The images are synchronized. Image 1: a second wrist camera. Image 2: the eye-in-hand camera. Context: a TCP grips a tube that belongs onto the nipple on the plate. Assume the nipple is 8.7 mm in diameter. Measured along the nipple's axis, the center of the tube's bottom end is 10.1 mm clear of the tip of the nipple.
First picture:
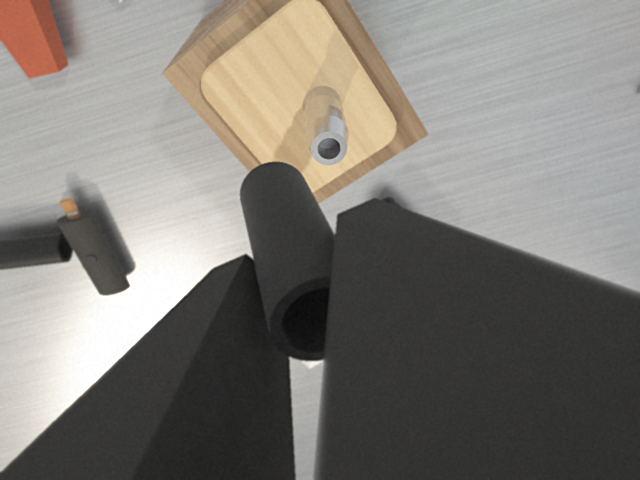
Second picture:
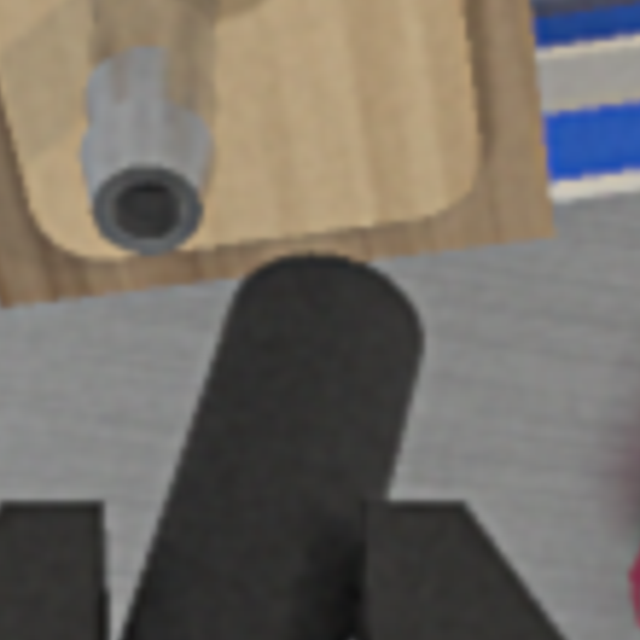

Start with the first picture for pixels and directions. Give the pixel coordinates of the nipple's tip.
(329, 148)

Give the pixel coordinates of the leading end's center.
(273, 193)

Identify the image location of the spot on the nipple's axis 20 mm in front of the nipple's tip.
(337, 203)

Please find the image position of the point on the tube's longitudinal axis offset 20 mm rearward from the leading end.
(295, 251)

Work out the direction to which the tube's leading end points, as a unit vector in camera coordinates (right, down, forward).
[-0.23, -0.48, 0.85]

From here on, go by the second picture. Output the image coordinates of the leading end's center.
(326, 330)

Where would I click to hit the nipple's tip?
(147, 211)

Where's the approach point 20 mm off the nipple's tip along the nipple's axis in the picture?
(139, 422)

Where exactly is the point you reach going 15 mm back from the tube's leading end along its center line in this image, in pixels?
(278, 496)

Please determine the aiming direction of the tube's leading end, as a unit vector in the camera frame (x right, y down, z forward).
[0.20, -0.66, 0.73]

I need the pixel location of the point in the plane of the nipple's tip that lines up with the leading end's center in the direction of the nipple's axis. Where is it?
(322, 227)

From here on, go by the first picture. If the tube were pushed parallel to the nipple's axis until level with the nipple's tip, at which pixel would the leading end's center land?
(275, 167)

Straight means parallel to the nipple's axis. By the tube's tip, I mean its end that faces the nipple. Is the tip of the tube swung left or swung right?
It's swung left.

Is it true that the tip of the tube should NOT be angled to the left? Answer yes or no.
yes

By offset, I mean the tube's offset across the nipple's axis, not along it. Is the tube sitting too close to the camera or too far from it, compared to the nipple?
Too far

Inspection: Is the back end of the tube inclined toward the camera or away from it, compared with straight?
The back end is inclined 5° toward the camera.

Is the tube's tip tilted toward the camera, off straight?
No.

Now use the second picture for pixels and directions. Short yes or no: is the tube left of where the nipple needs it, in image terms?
No

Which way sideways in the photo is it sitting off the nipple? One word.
right
